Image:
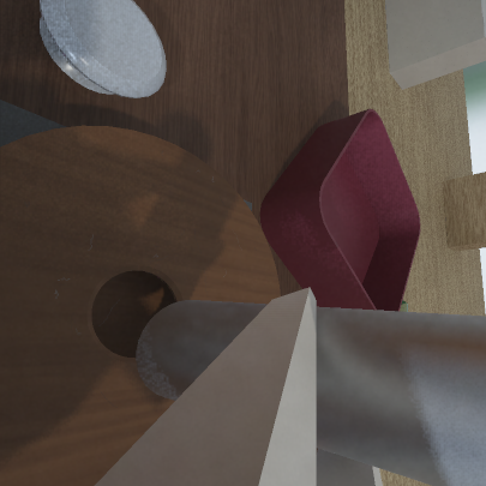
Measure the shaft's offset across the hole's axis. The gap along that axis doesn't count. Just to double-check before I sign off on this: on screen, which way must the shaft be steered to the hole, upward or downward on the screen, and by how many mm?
Upward, 13.7 mm

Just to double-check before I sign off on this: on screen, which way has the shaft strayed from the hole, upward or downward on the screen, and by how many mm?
Downward, 13.7 mm

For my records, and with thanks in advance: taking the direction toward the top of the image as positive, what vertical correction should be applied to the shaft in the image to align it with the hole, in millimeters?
+13.7 mm

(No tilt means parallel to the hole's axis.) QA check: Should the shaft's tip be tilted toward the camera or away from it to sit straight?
The tip should be tilted 7.4° toward the camera.

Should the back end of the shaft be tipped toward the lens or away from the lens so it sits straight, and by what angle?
Away from the lens, 7.4°

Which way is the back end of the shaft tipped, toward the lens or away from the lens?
Toward the lens

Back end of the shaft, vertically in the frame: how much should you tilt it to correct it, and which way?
6.4°, up

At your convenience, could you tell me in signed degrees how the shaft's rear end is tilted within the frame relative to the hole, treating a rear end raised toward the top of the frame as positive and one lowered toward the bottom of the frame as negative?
-6.4°

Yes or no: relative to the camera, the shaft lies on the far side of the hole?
No

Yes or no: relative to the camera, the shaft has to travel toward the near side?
No
